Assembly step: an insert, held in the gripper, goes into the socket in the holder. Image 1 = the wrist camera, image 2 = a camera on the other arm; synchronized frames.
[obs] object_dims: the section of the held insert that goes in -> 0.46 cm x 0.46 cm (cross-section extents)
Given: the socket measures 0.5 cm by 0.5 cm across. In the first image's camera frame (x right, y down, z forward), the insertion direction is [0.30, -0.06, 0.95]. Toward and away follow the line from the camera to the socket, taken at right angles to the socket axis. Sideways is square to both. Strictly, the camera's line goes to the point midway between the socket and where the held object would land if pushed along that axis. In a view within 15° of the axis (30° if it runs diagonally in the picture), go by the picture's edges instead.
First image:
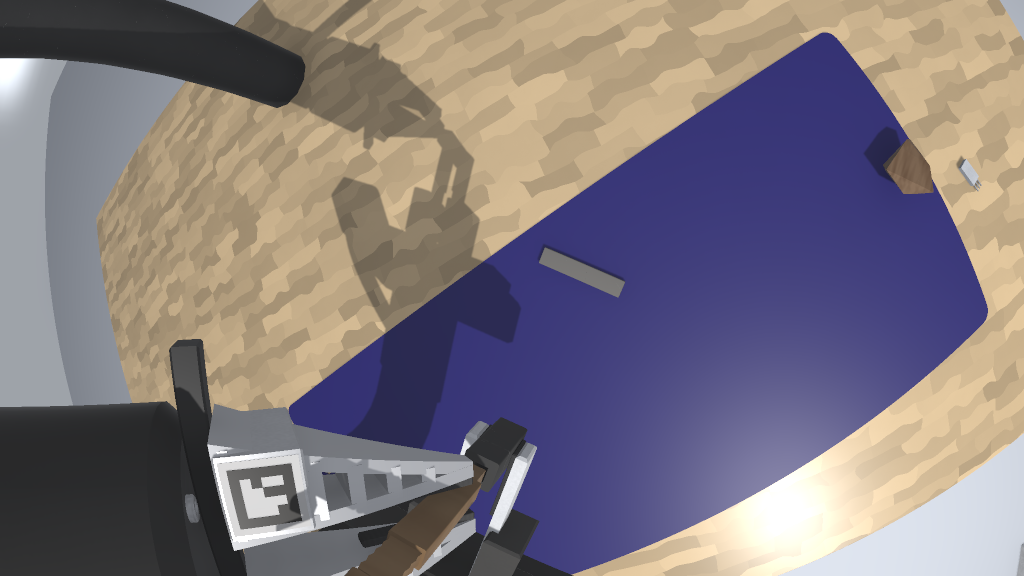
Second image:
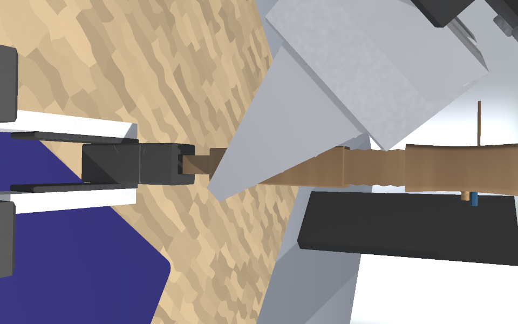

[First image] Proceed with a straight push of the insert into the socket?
Yes. It's lined up and straight, so push it straight in.

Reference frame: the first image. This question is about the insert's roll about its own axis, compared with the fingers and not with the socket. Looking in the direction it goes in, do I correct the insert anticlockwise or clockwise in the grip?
anticlockwise

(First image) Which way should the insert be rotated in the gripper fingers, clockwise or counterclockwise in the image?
Counterclockwise
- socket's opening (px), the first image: (477, 471)
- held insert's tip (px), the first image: (476, 472)
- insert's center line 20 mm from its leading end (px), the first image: (445, 506)
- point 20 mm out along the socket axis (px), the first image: (447, 504)
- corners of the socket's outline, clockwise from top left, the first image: (472, 460), (488, 468), (482, 482), (467, 474)
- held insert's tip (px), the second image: (187, 164)
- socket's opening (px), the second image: (183, 164)
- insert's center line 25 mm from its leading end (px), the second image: (280, 166)
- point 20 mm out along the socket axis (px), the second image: (256, 165)
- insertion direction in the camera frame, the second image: [-0.91, -0.01, 0.40]
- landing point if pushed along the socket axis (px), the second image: (183, 164)
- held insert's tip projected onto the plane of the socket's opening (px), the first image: (477, 471)
